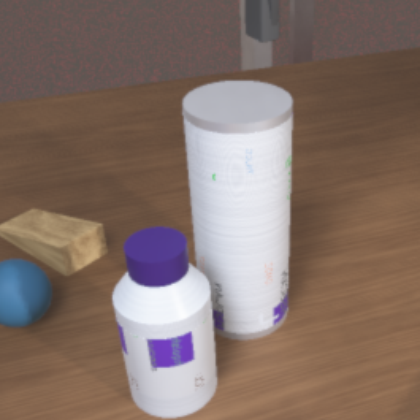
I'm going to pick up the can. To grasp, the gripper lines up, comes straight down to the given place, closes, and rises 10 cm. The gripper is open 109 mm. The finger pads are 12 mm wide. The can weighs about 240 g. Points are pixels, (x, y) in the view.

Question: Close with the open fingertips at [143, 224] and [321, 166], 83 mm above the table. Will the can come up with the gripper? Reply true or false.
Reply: true
